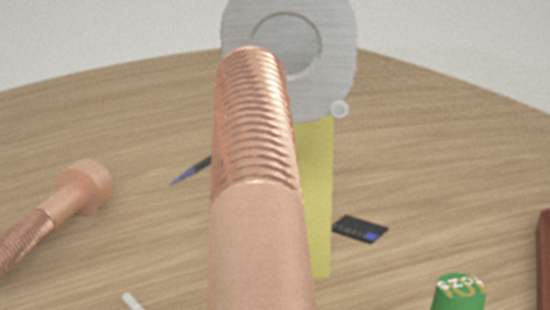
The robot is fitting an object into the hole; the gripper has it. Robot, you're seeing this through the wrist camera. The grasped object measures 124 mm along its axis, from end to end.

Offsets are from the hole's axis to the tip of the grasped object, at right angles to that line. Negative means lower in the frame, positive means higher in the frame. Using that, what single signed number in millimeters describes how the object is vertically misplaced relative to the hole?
-5 mm

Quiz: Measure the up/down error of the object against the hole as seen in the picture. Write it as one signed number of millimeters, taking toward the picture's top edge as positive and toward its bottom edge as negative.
-5 mm

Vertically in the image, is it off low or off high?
Low

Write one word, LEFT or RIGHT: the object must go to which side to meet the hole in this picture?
RIGHT

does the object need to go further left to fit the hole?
no

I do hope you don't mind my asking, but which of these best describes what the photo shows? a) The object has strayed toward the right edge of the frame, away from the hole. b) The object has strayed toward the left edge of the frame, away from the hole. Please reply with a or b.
b

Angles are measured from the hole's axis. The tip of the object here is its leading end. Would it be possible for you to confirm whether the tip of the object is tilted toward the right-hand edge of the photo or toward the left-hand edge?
It is tilted toward the left-hand edge.

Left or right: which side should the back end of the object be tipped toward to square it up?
Left

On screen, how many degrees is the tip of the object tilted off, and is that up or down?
16°, up

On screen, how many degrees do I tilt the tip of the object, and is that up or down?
16°, down
